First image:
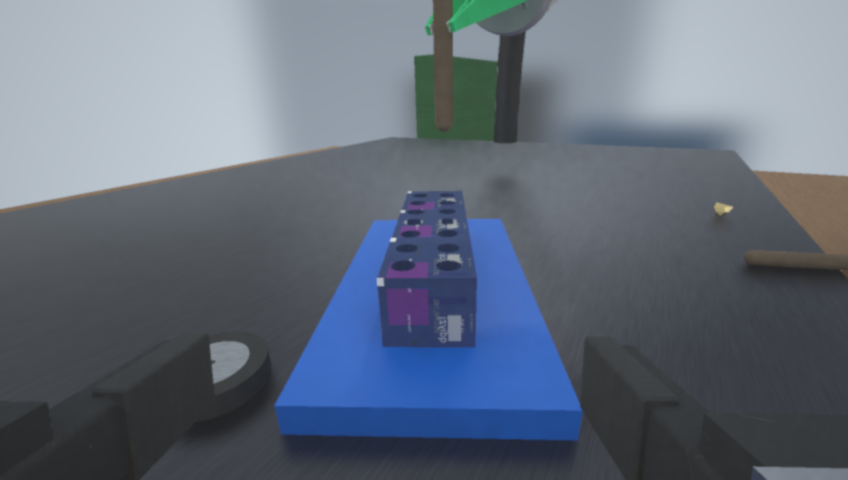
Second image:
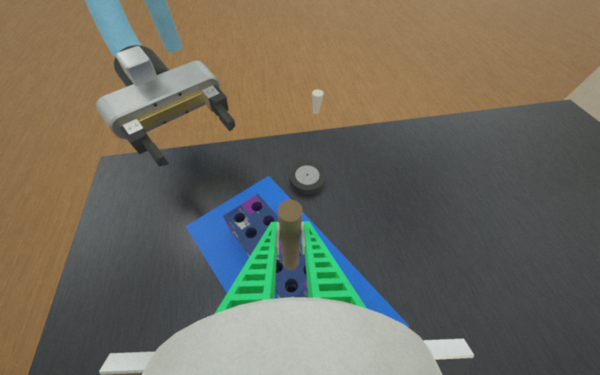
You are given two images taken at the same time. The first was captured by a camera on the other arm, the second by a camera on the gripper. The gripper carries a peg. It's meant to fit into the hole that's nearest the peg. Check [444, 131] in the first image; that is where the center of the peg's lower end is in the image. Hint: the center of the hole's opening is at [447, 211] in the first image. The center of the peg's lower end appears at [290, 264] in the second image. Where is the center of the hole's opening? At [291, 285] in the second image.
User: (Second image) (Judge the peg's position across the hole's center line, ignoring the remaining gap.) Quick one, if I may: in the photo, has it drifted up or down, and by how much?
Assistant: Up, 3.0 mm

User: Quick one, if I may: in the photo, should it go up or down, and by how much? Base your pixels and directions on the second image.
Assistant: Down, 3.0 mm

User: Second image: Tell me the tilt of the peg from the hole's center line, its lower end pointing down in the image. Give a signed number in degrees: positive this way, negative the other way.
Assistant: 0
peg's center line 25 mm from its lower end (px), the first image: [443, 94]
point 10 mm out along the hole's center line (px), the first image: [447, 198]
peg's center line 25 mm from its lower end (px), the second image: [290, 253]
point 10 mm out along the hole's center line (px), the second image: [291, 282]
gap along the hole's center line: 60.3 mm
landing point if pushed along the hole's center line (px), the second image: [291, 282]
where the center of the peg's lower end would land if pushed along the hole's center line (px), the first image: [445, 212]
